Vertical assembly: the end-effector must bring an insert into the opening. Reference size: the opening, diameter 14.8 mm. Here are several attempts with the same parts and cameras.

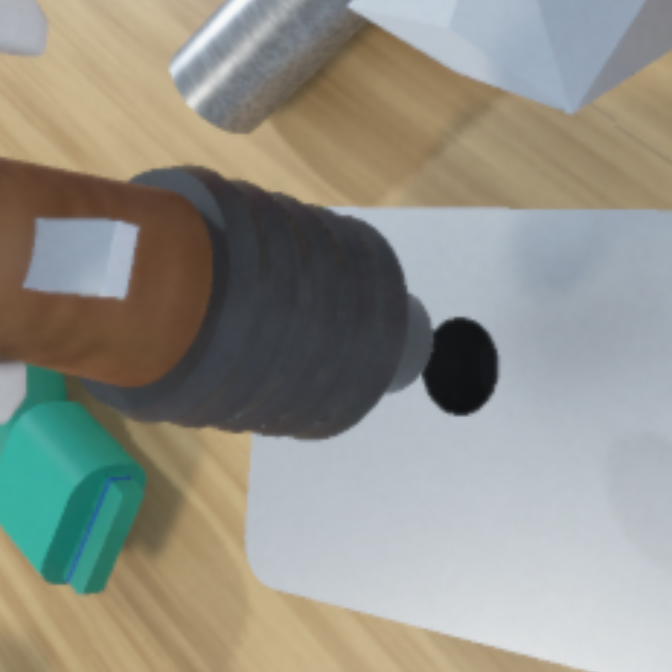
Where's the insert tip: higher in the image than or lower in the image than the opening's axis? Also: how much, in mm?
Higher, 3.5 mm

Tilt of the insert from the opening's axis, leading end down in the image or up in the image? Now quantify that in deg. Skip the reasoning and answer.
Down, 8 degrees

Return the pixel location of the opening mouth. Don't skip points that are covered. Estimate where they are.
[459, 366]

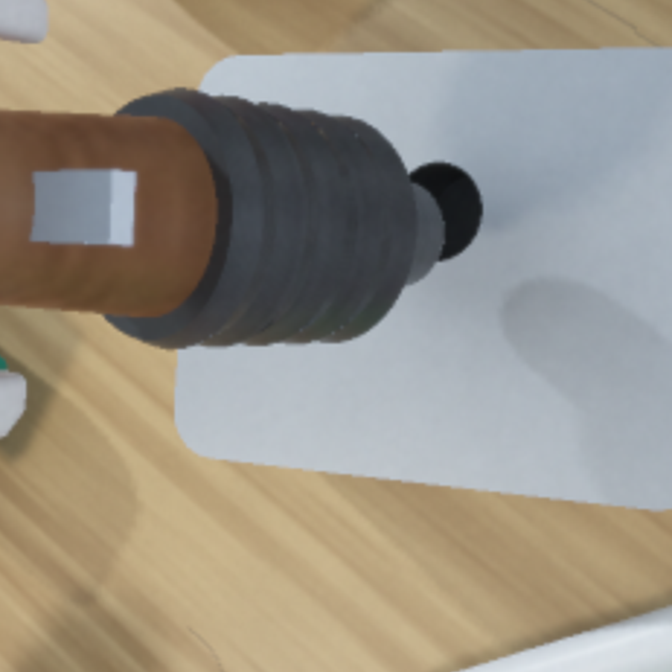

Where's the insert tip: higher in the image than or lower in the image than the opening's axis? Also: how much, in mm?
Lower, 4.0 mm

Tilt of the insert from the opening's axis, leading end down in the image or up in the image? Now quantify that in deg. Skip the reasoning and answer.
Up, 5 degrees

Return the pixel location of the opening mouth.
[436, 211]

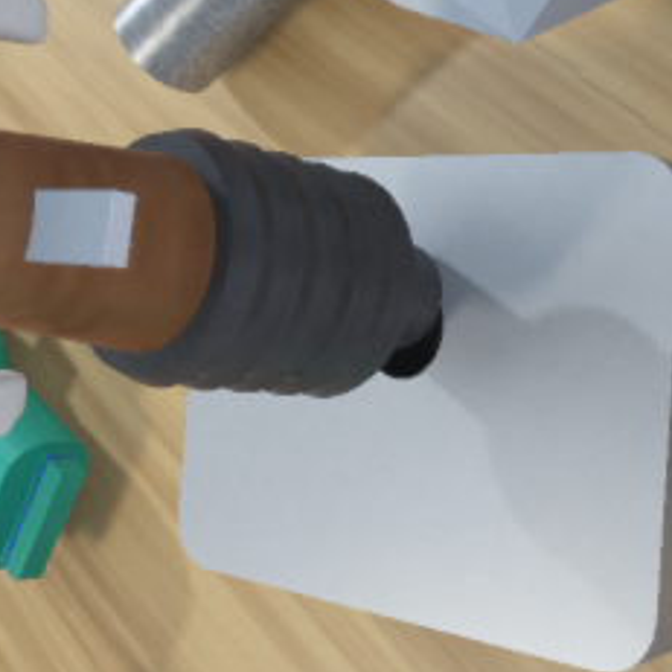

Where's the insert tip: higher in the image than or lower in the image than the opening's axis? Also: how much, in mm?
Higher, 4.2 mm

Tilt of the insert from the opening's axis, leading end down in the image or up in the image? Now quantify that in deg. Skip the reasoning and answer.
Down, 3 degrees

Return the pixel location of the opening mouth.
[402, 326]

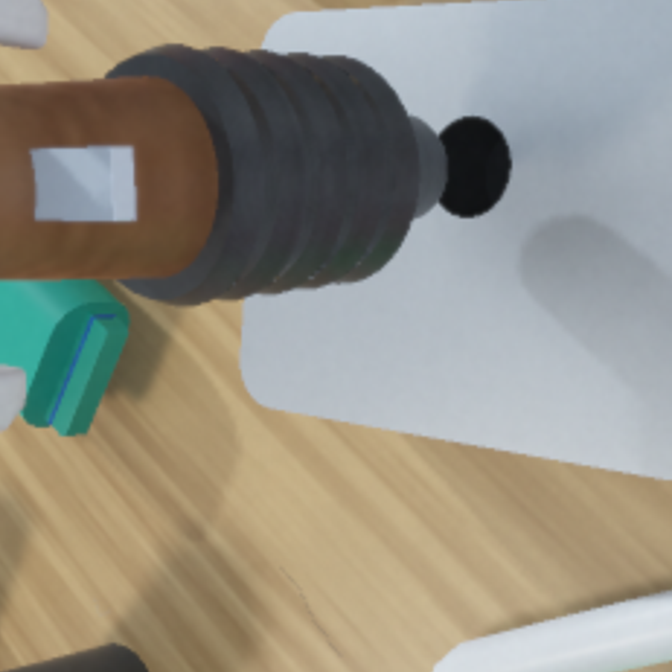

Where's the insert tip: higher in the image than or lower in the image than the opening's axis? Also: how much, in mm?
Lower, 1.3 mm

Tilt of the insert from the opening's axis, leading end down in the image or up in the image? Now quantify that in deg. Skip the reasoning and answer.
Up, 7 degrees

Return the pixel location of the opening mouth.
[468, 167]

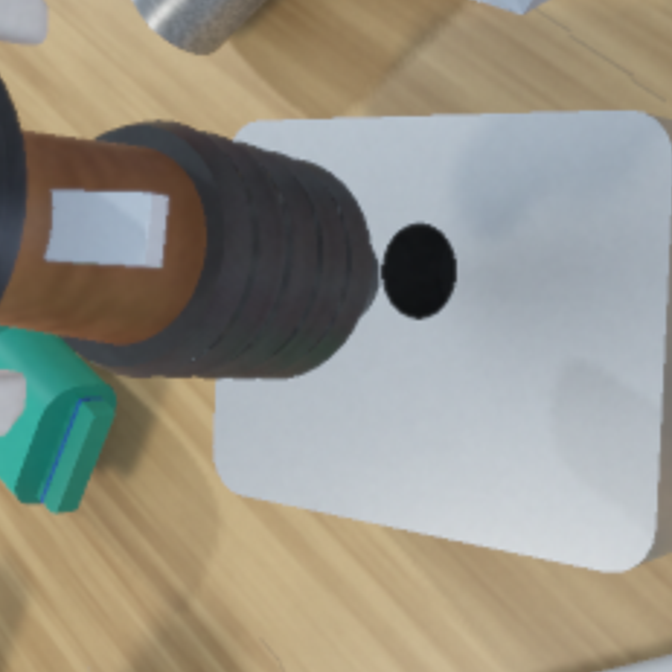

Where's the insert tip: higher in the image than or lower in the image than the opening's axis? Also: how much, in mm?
Lower, 1.2 mm

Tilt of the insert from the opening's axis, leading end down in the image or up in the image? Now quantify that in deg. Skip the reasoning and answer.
Down, 4 degrees

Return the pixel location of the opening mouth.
[418, 271]

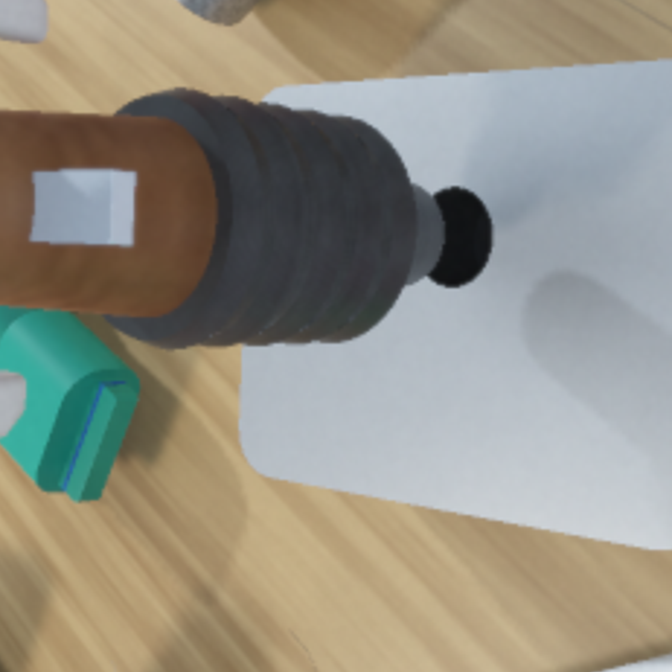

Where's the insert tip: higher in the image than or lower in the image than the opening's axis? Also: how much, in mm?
0.0 mm

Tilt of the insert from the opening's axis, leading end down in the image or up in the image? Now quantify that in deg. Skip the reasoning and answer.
0 degrees

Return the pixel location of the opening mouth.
[452, 237]

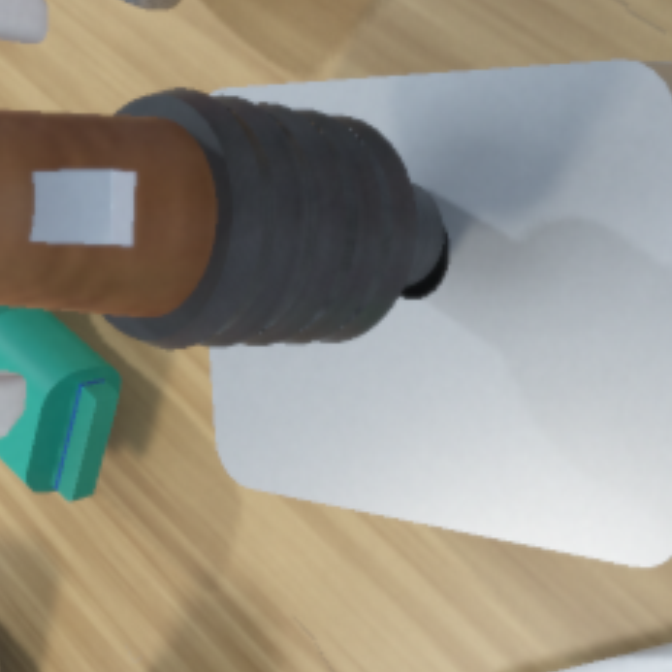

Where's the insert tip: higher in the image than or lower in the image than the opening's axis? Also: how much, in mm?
Higher, 1.9 mm

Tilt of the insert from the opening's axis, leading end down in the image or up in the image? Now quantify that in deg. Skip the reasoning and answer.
Down, 8 degrees

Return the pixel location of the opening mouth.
[408, 247]
